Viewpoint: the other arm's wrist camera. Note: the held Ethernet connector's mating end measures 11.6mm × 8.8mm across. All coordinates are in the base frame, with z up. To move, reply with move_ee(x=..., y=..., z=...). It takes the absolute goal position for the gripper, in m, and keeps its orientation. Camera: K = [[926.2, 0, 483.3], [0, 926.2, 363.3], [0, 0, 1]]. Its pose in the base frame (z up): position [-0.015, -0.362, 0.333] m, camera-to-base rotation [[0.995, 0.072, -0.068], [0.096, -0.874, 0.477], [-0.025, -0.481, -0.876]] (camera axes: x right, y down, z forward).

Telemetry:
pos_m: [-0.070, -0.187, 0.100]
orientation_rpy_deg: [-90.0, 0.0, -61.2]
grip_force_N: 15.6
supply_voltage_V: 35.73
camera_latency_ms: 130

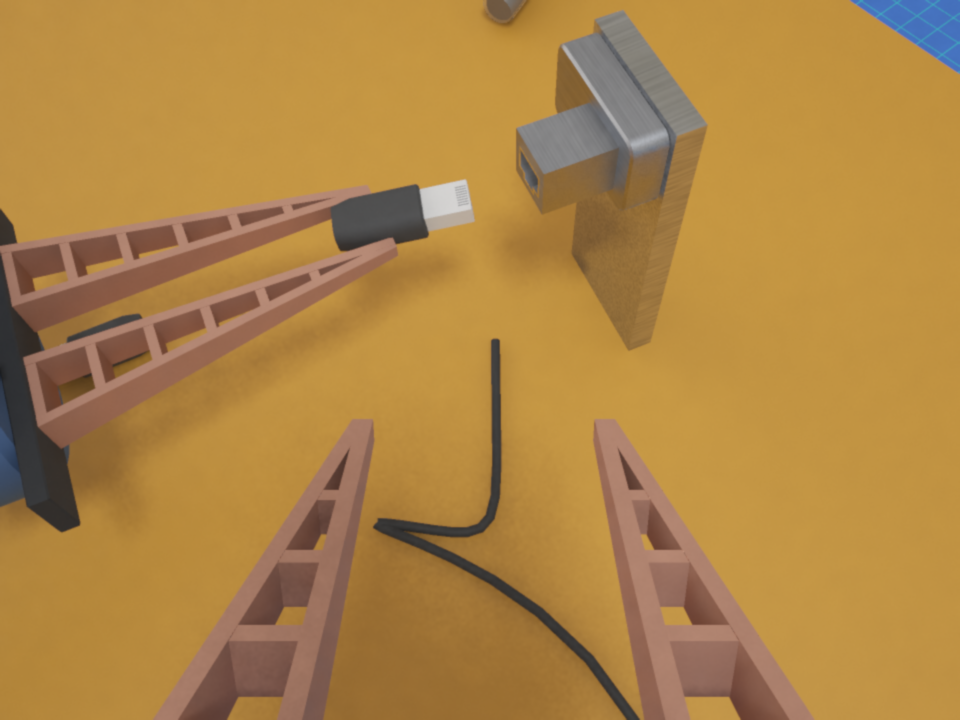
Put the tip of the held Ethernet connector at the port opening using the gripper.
move_ee(x=-0.052, y=-0.190, z=0.119)
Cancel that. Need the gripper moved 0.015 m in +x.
move_ee(x=-0.055, y=-0.187, z=0.100)
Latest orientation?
[-90.0, 0.0, -61.2]
